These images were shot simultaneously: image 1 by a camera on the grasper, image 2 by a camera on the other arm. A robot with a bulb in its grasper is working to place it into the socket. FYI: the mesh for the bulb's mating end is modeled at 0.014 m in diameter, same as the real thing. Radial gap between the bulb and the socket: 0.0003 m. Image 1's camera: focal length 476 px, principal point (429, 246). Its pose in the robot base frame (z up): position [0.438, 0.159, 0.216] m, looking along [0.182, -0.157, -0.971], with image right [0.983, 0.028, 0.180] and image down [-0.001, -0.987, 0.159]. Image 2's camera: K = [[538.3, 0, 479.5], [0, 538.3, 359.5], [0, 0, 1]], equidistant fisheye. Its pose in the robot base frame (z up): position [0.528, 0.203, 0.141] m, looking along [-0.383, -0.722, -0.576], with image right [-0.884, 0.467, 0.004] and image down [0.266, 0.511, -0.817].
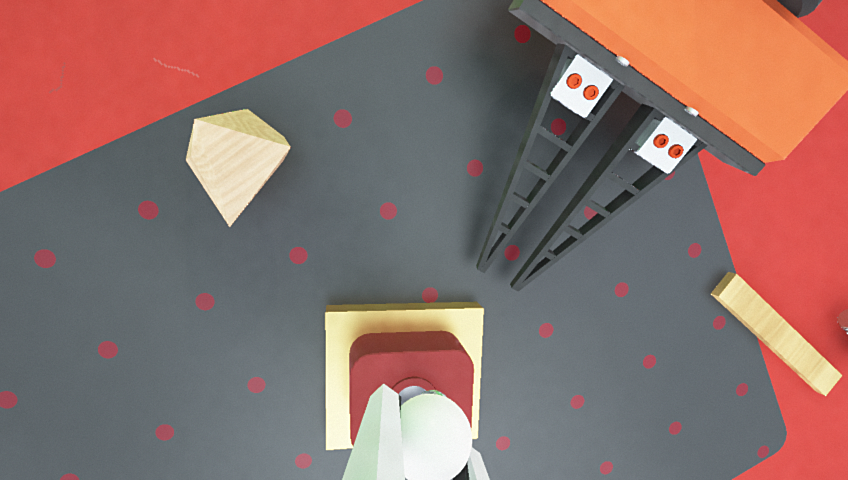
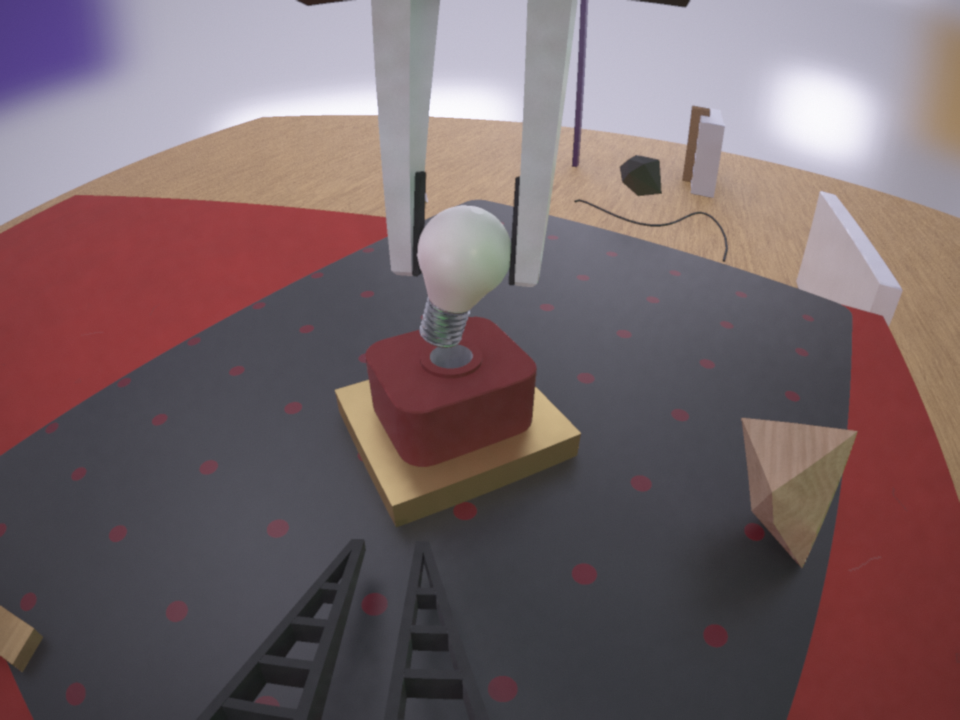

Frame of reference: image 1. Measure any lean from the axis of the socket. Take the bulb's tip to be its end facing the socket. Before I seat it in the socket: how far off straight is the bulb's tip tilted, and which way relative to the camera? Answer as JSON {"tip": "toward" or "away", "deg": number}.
{"tip": "away", "deg": 13}

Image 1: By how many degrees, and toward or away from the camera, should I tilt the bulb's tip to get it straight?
13 degrees, toward the camera.

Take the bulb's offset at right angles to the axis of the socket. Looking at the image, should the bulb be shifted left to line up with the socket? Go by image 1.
Yes

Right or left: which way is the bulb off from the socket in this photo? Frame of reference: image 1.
It's off to the right.

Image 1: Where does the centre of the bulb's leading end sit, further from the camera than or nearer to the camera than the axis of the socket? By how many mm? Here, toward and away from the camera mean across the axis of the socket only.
2.2 mm nearer

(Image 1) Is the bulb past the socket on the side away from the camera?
No

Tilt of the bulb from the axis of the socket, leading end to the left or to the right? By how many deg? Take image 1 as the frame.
9° right

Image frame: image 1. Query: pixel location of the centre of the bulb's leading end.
(432, 407)

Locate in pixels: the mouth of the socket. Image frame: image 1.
(412, 402)

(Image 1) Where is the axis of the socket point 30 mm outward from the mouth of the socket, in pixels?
(425, 444)

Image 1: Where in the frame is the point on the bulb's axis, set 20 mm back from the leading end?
(430, 426)

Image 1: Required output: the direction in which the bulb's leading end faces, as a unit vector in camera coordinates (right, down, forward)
[0.04, 0.01, 1.00]

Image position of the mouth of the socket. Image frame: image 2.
(451, 355)

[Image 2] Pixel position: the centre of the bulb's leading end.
(439, 335)

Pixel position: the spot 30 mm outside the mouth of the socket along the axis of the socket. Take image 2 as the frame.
(448, 276)

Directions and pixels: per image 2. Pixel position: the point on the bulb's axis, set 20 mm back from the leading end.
(455, 282)

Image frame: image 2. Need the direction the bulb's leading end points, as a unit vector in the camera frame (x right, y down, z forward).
[-0.27, 0.76, 0.59]

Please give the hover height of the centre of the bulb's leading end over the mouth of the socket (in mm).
12.4

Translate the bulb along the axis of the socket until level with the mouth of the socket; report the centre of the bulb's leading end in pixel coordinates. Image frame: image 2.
(441, 366)

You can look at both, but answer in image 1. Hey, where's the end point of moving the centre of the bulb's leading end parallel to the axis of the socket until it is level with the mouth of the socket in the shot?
(426, 392)

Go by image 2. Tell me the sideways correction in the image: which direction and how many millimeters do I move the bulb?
Right, 3.5 mm

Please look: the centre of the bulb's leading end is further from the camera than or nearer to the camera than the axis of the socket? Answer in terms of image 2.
nearer
